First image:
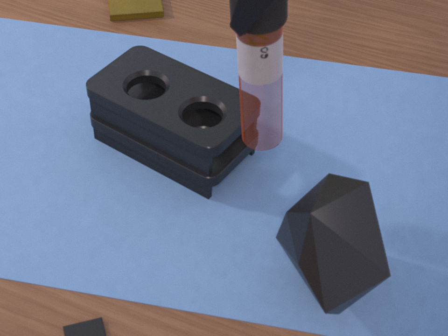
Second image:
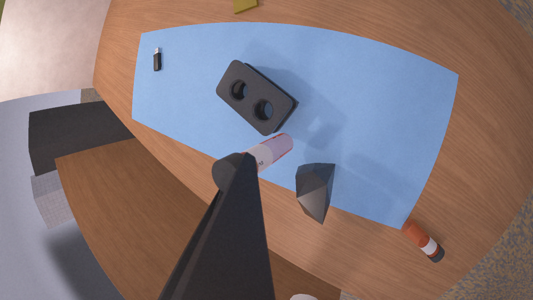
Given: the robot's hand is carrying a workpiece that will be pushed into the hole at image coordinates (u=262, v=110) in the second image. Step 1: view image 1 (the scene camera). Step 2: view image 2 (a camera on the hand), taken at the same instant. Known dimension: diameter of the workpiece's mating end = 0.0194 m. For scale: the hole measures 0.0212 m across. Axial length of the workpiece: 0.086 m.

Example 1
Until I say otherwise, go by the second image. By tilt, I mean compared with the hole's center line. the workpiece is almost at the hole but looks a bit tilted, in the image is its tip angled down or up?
its tip is angled up.
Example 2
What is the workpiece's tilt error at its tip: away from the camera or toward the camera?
The tip is off by 6° toward the camera.
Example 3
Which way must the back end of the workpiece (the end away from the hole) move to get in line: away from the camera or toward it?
Toward it
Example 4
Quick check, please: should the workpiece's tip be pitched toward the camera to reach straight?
No
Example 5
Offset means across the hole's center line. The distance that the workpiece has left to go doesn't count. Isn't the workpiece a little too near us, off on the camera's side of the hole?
Yes
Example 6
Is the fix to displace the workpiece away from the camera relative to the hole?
Yes
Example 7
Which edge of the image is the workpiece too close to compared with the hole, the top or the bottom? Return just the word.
bottom
